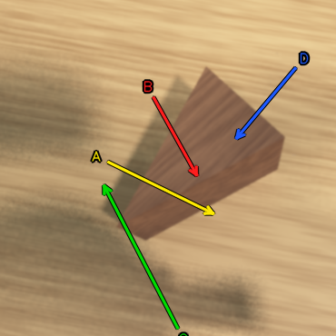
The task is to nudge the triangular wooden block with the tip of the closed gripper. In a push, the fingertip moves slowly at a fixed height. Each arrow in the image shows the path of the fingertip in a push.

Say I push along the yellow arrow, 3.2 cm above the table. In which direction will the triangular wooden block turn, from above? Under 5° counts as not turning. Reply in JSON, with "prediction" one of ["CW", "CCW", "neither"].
{"prediction": "CCW"}
